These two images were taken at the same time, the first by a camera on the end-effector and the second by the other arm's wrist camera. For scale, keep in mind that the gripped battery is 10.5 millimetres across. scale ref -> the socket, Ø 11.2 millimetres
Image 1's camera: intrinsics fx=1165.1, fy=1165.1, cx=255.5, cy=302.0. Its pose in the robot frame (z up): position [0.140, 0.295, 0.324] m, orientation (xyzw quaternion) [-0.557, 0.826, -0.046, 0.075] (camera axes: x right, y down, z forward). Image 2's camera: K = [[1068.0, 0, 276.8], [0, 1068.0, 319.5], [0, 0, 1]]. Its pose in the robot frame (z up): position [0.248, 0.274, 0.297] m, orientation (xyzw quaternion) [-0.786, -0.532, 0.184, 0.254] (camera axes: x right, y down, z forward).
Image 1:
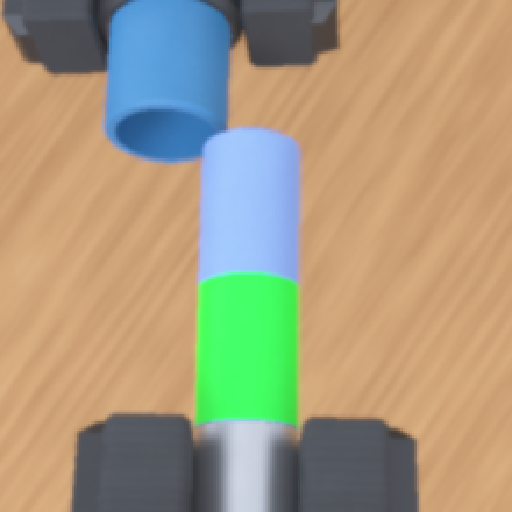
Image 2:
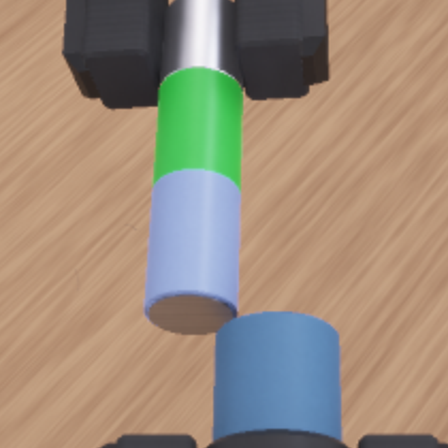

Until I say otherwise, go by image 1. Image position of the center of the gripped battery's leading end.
[251, 147]
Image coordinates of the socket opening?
[165, 134]
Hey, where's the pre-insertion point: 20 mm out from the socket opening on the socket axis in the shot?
[157, 303]
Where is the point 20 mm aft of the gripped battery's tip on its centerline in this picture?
[248, 322]
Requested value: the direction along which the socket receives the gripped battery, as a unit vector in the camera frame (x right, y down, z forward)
[0.02, -0.93, 0.36]
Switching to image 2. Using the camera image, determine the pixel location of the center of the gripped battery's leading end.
[190, 316]
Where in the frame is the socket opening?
[277, 335]
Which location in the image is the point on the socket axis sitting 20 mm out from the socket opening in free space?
[277, 182]
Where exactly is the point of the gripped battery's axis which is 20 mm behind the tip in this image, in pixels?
[197, 169]
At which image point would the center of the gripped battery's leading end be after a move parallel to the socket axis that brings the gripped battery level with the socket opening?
[190, 334]
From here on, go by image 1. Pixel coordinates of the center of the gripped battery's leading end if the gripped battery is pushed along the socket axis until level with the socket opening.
[252, 129]
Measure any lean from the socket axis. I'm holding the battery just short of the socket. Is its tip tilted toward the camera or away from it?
Toward the camera.
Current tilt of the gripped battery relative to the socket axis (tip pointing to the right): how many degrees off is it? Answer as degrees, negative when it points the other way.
-0.2
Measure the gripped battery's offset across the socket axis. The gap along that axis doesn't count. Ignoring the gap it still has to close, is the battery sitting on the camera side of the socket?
Yes
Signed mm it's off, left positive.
-9 mm
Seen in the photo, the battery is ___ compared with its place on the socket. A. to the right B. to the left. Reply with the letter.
A
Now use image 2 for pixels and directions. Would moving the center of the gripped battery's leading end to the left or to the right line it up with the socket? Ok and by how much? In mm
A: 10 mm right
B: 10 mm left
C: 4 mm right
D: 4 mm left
A
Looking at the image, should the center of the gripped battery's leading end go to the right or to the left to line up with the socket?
right
